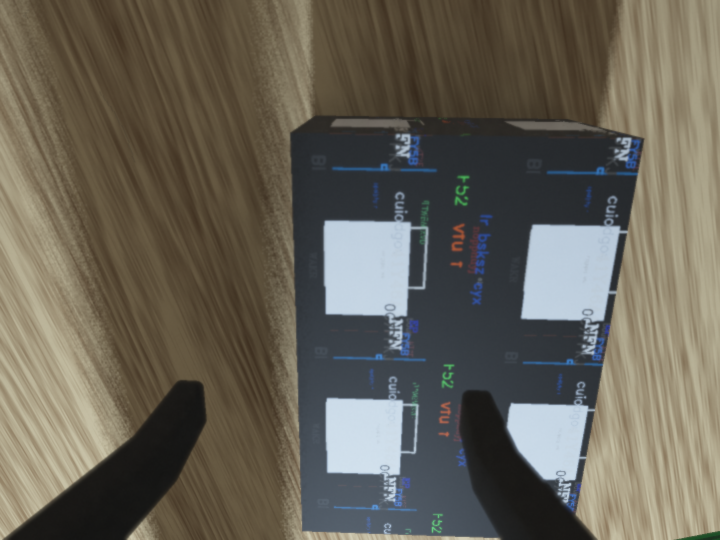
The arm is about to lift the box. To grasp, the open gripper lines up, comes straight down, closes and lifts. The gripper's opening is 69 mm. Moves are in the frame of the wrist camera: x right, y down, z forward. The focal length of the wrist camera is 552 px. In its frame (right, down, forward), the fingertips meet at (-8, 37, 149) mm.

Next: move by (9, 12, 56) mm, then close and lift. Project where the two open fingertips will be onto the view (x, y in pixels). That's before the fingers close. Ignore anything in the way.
(271, 398) and (457, 404)

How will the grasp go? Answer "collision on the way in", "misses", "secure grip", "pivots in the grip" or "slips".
misses

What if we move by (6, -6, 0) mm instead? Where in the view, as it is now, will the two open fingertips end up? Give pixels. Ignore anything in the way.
(228, 381) and (484, 390)

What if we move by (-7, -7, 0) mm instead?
(179, 377) and (434, 386)

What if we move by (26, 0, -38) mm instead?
(281, 448) and (624, 461)
